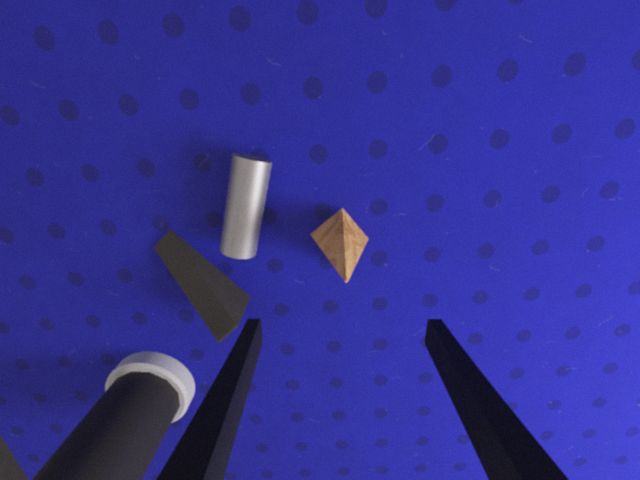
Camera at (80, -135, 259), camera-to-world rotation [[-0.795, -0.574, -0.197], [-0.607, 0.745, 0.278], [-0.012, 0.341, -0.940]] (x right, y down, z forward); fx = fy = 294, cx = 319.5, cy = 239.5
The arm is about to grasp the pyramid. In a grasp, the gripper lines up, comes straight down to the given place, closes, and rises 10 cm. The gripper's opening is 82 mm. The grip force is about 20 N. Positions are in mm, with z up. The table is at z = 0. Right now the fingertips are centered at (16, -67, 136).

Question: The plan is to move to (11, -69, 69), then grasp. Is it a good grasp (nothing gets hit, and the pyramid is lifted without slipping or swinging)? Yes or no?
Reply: Yes

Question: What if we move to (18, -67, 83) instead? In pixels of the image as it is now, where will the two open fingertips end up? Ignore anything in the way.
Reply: (274, 278) and (397, 278)

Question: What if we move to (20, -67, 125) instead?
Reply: (259, 313) and (414, 314)

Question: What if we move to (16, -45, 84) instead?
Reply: (258, 304) and (377, 304)

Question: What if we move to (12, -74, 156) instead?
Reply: (269, 352) and (458, 353)
